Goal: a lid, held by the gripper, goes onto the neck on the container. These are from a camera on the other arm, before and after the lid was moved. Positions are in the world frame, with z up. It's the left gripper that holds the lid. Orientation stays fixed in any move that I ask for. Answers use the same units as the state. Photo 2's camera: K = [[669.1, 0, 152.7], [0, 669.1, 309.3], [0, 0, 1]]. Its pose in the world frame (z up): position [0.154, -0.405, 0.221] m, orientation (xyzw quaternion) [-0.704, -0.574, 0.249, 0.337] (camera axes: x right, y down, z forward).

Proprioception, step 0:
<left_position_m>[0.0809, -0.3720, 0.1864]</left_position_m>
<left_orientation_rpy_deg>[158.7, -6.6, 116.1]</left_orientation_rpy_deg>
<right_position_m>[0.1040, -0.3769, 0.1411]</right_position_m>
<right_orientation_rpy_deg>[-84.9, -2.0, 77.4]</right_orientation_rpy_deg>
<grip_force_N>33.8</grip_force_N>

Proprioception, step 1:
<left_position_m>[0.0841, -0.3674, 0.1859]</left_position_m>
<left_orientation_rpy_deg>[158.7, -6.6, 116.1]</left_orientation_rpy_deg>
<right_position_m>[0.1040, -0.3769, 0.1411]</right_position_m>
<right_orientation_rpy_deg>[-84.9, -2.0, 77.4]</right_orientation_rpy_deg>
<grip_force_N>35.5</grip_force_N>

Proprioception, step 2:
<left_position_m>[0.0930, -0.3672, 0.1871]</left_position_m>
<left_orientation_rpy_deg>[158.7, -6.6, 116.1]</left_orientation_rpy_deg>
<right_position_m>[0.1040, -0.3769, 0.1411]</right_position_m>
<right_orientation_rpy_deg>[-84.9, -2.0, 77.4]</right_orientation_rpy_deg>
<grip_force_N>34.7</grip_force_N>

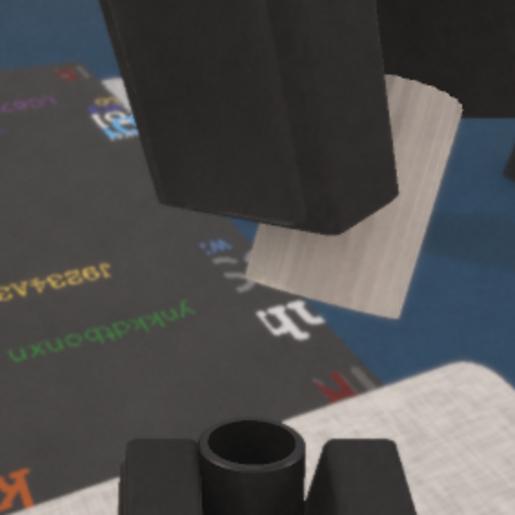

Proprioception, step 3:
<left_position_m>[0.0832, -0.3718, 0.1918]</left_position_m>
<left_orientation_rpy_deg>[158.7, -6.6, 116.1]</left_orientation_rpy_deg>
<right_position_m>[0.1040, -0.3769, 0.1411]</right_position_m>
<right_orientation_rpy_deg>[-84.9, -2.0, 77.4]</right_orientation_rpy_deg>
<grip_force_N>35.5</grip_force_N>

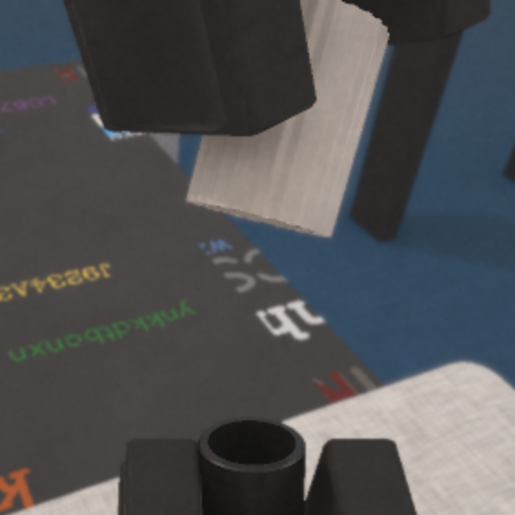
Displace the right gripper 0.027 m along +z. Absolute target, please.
[0.1040, -0.3769, 0.1681]

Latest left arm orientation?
[158.7, -6.6, 116.1]

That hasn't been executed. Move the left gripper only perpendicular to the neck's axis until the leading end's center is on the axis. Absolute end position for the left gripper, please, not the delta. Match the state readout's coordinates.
[0.0865, -0.3740, 0.1931]
